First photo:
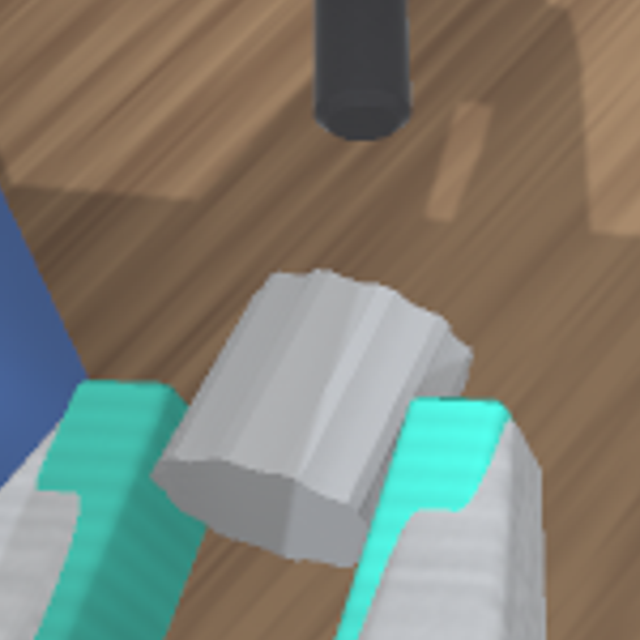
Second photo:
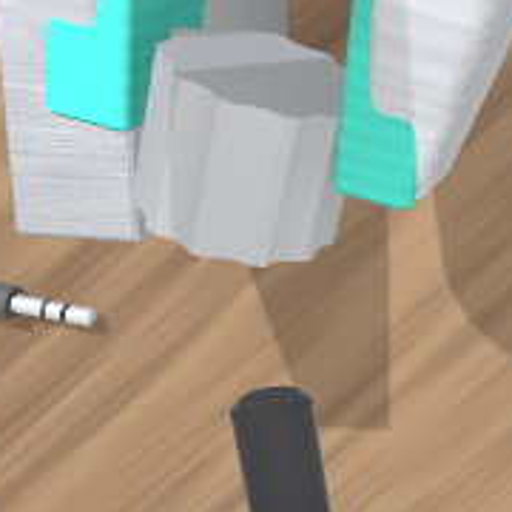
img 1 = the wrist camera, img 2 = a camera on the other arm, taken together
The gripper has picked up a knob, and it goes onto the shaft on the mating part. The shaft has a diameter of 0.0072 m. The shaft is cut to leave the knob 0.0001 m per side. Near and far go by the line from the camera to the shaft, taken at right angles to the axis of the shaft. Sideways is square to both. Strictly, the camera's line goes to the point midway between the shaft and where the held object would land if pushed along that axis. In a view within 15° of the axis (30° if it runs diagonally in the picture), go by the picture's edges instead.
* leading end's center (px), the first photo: (366, 331)
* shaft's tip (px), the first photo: (363, 123)
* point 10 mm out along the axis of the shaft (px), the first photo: (365, 233)
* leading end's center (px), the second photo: (238, 215)
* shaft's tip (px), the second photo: (270, 397)
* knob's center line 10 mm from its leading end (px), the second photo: (258, 118)
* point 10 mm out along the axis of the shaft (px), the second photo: (252, 300)
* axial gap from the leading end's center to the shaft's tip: 18.2 mm
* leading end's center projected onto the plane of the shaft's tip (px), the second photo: (270, 397)
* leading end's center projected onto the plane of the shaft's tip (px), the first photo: (363, 123)

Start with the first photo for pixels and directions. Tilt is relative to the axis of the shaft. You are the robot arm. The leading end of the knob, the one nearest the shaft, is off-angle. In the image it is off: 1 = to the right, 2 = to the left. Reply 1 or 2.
1
